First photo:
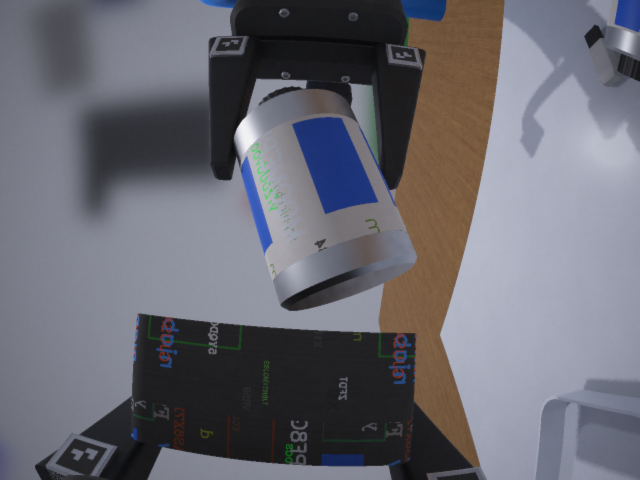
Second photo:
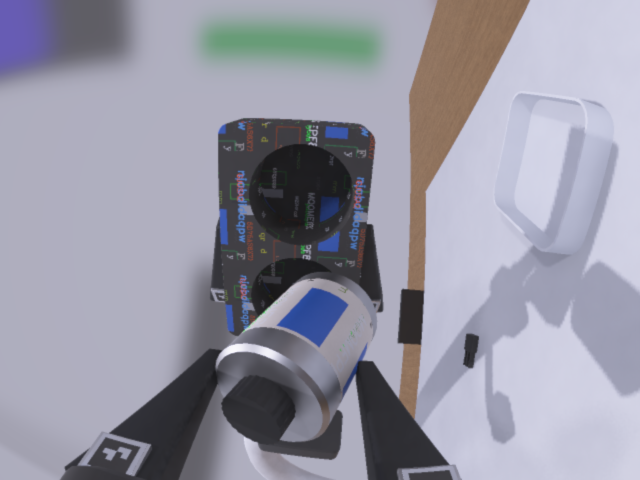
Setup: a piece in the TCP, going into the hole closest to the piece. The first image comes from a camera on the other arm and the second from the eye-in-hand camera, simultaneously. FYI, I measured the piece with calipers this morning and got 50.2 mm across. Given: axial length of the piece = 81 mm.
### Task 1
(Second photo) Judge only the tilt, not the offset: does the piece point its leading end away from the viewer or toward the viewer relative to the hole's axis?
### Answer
Away

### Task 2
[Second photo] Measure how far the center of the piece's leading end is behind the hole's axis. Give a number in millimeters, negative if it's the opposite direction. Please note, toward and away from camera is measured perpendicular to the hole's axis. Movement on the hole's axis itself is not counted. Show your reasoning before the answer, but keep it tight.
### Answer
The second photo: leading end at [331, 313], hole at [297, 299]
The first photo: leading end at [351, 289], hole at [292, 330]
Let g be the gap along the axis, d the offset away from the second photo's camera, and s the offset to the right in the second photo
s ≈ 19.5 mm
In the second photo it looks 4.9 mm out along the axis: 0.55 g + 0.83 d - 0.07 s = 4.9
In the first photo it looks 15.4 mm out along the axis: 1.0 g + 0.02 d = 15.4
Solving: g = 15.5 mm, d = -2.7 mm
=> -2.7

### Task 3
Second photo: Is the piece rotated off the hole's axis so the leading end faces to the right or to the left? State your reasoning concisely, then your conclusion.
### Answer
Leading end at [331, 313]
50 mm back along its center line: [288, 371]
If it were straight, that would be at [332, 382]
The difference has a component of 44.4 px to the left
At about 2.42 px/mm, that's 44.4 / 2.42 = 18.3 mm
Its back end leans asin(18.3 / 50) = 21° that way, so its leading end points to the right
=> Right

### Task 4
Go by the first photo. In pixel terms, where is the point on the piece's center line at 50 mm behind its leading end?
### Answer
[306, 166]

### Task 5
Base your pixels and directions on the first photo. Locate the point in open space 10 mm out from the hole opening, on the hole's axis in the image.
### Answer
[293, 300]

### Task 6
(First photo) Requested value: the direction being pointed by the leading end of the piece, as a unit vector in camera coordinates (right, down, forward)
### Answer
[0.32, 0.91, -0.28]

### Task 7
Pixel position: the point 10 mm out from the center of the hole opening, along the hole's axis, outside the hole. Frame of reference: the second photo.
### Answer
[295, 309]

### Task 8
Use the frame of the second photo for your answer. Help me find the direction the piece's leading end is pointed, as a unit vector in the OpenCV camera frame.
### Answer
[0.38, -0.31, 0.87]

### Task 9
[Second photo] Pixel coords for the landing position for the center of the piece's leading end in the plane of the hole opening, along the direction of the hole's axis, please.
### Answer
[331, 298]

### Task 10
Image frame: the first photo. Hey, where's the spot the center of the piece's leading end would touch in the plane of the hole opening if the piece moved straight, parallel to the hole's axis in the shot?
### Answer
[350, 333]

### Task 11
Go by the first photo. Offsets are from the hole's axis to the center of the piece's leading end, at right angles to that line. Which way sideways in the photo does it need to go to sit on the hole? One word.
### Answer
left

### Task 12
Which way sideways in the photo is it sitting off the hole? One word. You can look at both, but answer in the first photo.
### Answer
right
